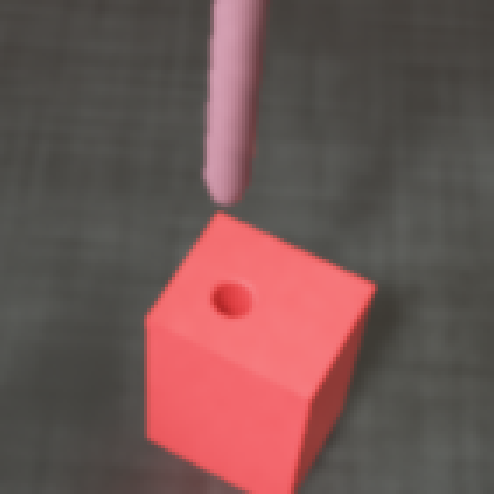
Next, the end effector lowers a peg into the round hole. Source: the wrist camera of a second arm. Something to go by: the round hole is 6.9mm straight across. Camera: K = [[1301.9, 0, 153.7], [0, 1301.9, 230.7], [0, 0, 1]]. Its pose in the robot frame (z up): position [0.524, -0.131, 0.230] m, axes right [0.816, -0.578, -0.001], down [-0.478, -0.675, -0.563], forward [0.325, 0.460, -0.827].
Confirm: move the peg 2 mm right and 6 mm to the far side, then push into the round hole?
Yes. It's already straight, so go ahead.
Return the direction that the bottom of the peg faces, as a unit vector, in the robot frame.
[0.00, 0.00, -1.00]
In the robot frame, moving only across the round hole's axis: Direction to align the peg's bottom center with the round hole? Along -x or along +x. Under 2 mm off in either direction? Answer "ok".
+x
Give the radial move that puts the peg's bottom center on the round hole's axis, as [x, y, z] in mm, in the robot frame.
[6.0, 3.3, 0.0]
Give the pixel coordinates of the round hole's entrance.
[233, 298]
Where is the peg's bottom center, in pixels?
[227, 192]
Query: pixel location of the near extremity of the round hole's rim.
[231, 316]
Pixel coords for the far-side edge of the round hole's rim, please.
[234, 280]
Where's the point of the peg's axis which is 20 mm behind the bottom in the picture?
[234, 99]
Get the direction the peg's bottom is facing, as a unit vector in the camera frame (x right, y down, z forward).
[0.00, 0.56, 0.83]
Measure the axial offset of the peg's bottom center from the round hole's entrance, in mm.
38
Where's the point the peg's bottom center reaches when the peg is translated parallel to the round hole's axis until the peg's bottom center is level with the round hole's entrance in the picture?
[216, 330]
